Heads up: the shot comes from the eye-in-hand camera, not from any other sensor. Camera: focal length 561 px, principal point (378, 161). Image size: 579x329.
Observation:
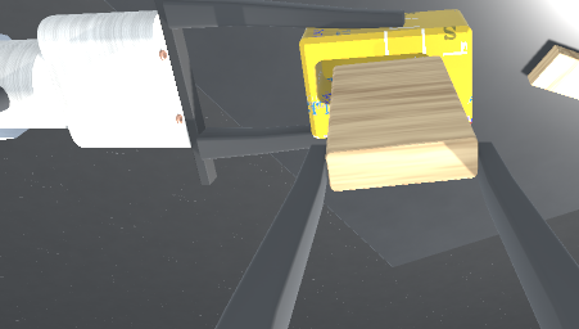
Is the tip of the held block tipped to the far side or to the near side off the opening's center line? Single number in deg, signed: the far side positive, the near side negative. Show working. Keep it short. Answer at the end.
If it were straight, the held block would be seen about 18° from end-on
It's seen about 20° from end-on
Its back end leans 20 - 18 = 2° to the far side, so its tip points to the near side
=> -2
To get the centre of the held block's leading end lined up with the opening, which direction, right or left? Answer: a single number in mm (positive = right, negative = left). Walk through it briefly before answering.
Tip at (388, 76), opening at (373, 79)
Gap along the axis ≈ 11.3 mm
Pushed straight in, it lands at (388, 68)
Its miss has a component of 14.6 px right
Scale that way ≈ 2.18 px/mm
Offset = 14.6 / 2.18 = 6.7 mm
=> -6.7
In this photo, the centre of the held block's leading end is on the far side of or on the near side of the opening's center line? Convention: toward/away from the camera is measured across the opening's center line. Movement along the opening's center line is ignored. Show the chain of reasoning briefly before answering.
Tip at (388, 76), opening at (373, 79)
Gap along the axis ≈ 11.3 mm
Pushed straight in, it lands at (388, 68)
Its miss has a component of 10.7 px to the near side
Scale that way ≈ 2.1 px/mm
Offset = 10.7 / 2.1 = 5.1 mm
=> near side
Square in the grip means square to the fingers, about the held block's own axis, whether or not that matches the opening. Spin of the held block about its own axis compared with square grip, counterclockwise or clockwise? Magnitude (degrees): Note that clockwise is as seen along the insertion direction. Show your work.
Across its tip, its midline runs from (334, 81) to (442, 70)
Square in the fingers, that would run from (334, 78) to (442, 74)
So it's rolled about 4° counterclockwise
=> 4° counterclockwise
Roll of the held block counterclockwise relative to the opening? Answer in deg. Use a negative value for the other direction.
1
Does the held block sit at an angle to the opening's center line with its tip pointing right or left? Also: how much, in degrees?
2° left
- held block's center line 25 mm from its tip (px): (392, 98)
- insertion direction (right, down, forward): [0.00, -0.45, 0.89]
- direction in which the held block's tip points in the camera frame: [-0.04, -0.48, 0.88]
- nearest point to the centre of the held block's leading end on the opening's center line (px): (373, 87)
